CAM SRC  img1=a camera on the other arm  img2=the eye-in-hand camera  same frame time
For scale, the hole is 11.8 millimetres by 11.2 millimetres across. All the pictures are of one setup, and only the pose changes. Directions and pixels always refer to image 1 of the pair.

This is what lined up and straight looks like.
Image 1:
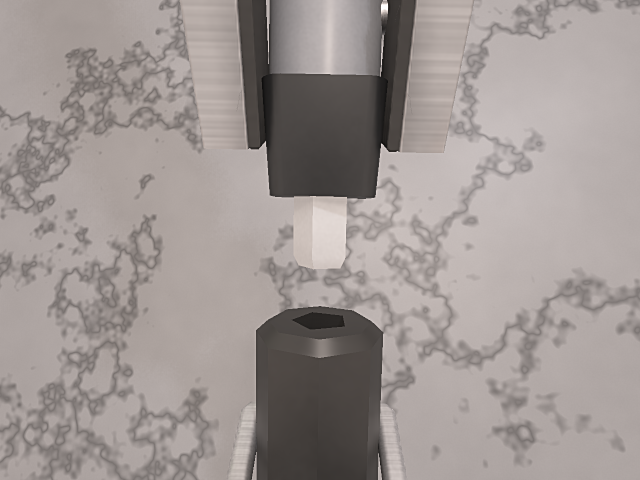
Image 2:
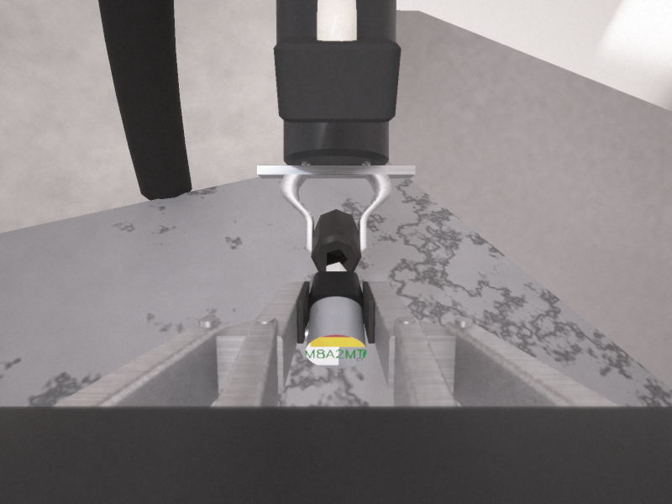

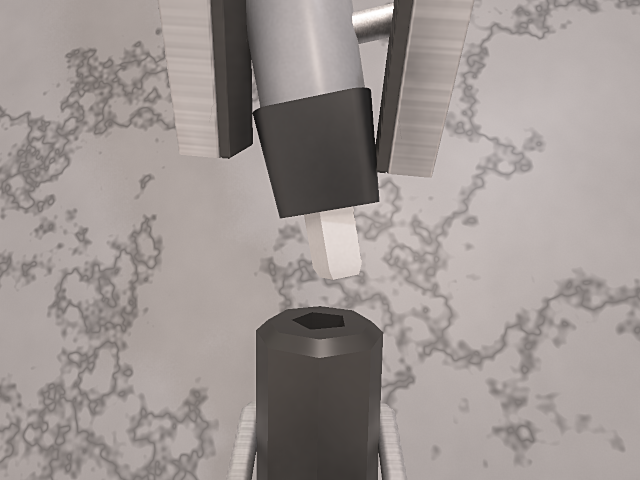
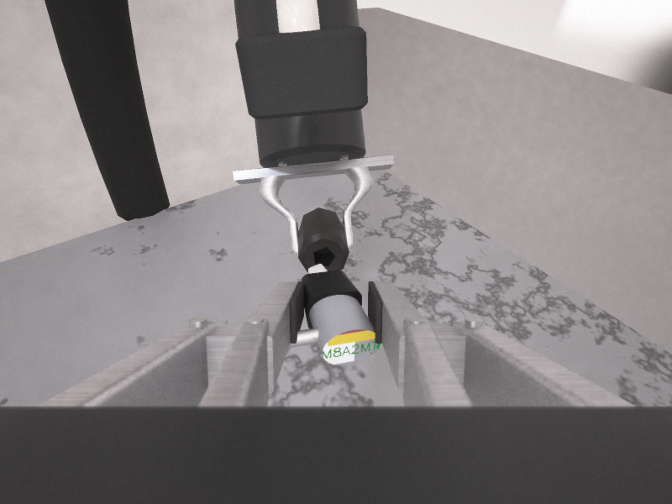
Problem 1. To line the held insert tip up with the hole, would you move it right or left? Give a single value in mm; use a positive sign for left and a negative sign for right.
4.3
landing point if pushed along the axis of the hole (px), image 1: (340, 316)

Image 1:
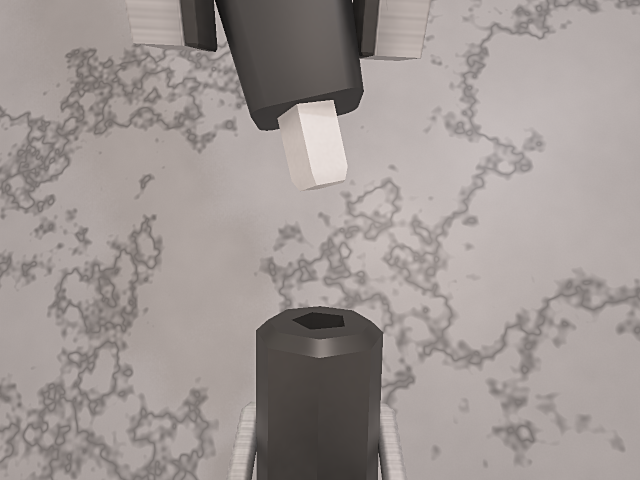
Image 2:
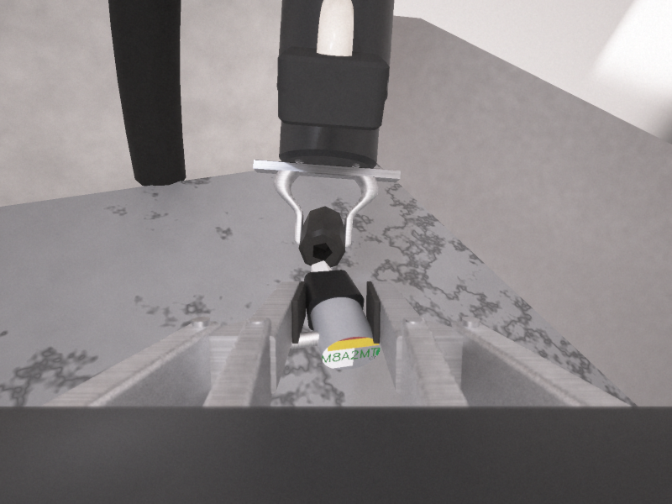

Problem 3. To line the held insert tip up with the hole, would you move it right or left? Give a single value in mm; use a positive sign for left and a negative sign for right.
0.3
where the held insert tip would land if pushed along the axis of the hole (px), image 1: (321, 327)

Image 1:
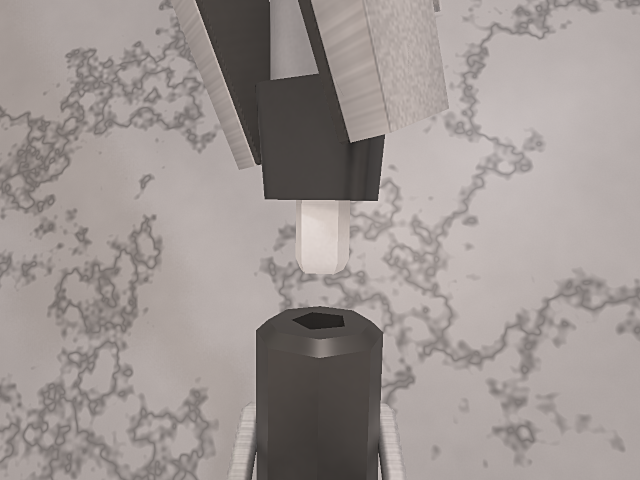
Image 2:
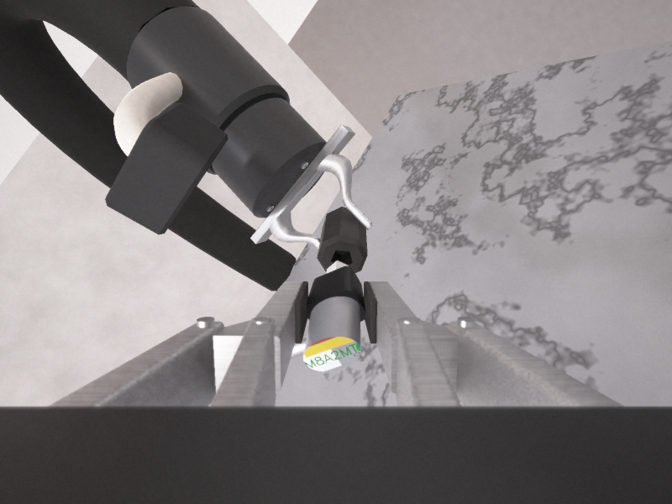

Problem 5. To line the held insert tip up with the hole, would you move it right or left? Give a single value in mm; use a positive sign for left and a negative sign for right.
0.0
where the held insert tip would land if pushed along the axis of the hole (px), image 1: (320, 322)

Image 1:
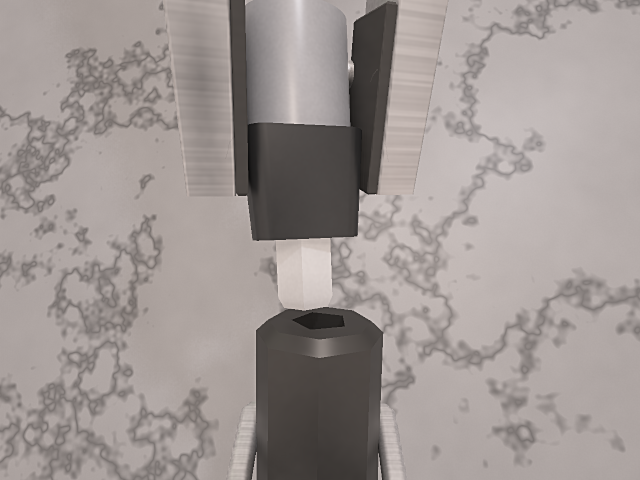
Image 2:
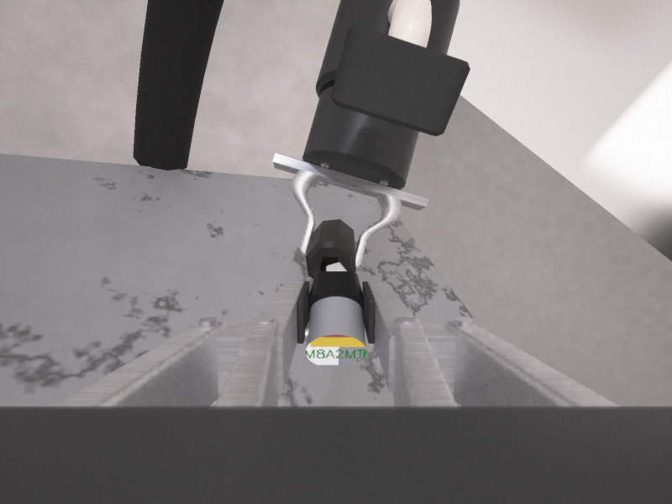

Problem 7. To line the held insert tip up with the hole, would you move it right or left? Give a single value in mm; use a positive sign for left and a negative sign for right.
-3.0
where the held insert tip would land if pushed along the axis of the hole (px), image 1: (306, 320)

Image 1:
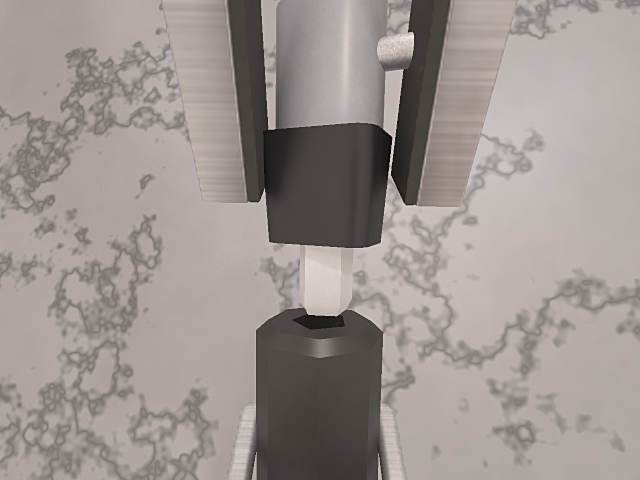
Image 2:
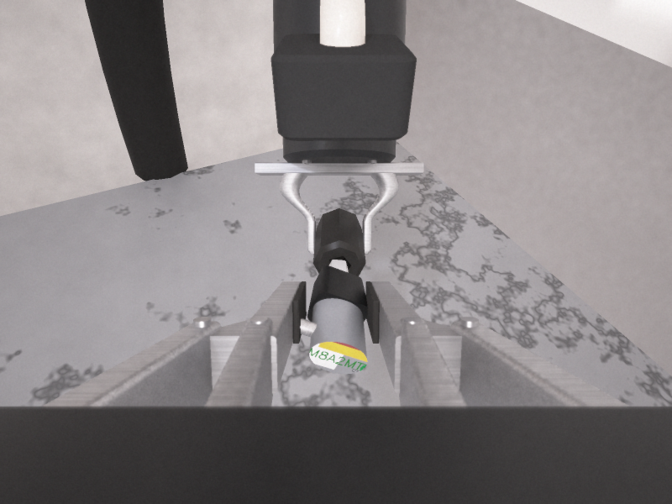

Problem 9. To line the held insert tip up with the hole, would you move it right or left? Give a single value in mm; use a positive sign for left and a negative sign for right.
0.8
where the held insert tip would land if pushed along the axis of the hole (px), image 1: (324, 322)
